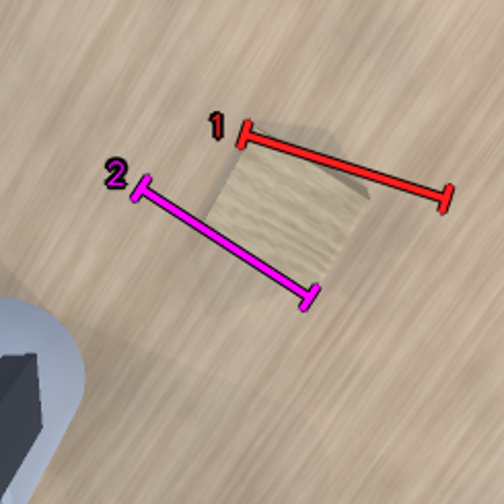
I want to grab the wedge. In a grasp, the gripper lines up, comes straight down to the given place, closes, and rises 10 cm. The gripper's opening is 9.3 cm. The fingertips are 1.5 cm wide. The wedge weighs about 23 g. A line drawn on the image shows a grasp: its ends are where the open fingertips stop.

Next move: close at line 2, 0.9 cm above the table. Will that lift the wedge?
No
